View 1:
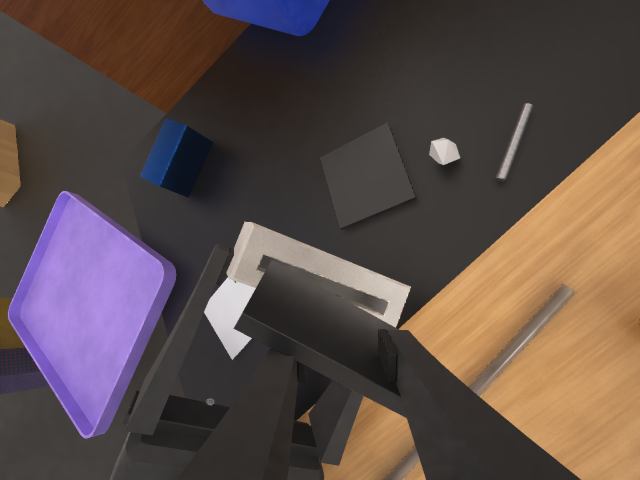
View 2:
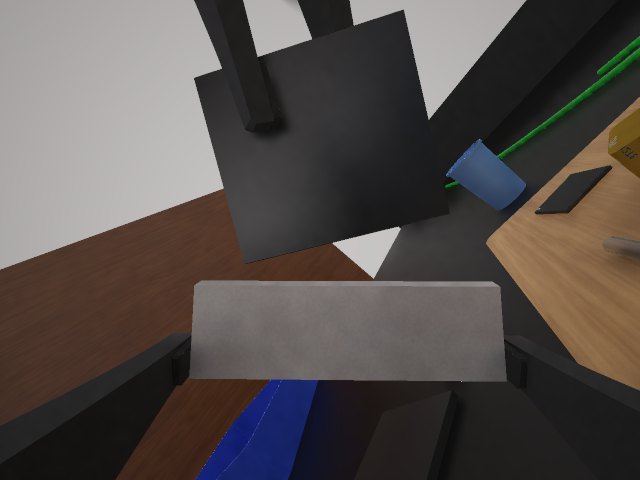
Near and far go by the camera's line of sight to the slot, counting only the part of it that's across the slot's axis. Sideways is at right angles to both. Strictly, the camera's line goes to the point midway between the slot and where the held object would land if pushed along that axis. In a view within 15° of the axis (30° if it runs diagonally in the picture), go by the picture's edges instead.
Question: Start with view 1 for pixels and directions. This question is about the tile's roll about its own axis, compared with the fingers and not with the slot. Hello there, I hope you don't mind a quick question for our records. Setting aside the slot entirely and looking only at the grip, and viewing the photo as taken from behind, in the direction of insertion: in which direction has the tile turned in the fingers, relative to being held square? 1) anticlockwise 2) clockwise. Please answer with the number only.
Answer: 2

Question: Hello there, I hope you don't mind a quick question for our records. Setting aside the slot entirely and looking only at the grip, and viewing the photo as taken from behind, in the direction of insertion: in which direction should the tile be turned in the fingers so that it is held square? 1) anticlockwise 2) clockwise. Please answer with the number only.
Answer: 1

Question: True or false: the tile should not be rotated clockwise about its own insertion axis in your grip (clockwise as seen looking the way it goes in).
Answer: True

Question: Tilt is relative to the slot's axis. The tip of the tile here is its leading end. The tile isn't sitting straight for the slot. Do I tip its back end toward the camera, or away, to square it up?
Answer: Away

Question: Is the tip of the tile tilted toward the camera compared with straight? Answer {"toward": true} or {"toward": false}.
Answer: {"toward": false}

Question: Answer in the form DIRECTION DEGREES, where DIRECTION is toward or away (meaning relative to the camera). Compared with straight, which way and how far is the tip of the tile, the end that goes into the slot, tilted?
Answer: away 12.6

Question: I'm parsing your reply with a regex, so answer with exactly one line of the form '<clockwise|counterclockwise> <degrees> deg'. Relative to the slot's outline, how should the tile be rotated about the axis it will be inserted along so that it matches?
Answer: counterclockwise 6.4 deg

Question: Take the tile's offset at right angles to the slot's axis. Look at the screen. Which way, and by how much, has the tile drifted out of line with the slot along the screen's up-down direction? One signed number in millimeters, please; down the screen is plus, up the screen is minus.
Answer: +3.1 mm

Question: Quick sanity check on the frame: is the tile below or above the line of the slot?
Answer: Below

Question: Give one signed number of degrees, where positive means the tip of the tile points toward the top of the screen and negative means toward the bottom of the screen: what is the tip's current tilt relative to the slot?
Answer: 13.8

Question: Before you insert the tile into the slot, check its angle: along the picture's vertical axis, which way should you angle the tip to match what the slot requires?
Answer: Down

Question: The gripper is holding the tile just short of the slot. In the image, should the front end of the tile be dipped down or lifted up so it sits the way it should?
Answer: down
